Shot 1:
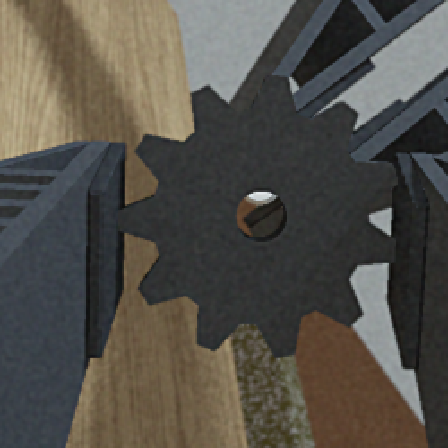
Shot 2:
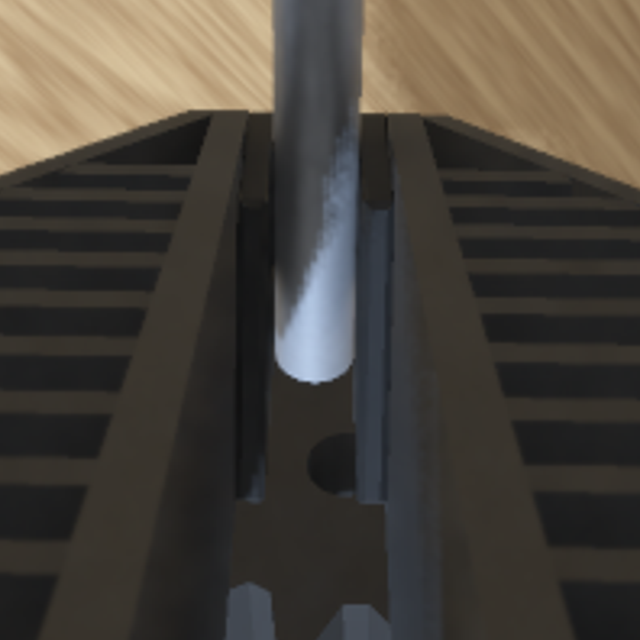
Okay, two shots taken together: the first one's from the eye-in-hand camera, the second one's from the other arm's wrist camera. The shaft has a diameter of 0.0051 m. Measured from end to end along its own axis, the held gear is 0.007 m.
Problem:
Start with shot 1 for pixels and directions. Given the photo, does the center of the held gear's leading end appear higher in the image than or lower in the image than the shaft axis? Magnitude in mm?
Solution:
Lower, 3 mm
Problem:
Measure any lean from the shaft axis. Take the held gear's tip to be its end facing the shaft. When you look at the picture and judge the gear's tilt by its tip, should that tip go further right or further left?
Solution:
The tip should go further right.
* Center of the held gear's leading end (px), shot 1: (258, 212)
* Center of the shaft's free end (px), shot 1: (259, 184)
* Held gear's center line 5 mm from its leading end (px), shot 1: (260, 215)
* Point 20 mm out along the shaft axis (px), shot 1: (259, 189)
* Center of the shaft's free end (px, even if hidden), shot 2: (314, 356)
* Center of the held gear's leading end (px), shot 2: (345, 464)
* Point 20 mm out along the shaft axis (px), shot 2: (313, 535)
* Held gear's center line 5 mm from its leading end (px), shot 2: (347, 507)
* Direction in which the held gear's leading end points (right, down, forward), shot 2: [-0.02, -0.72, -0.69]
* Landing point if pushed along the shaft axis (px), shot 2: (348, 335)
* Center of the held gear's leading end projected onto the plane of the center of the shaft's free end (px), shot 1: (258, 207)
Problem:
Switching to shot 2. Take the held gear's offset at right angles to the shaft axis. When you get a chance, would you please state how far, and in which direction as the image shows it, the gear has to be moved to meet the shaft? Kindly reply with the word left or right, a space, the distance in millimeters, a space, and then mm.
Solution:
left 2 mm
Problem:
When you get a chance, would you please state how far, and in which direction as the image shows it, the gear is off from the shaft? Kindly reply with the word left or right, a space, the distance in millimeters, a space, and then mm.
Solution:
right 2 mm
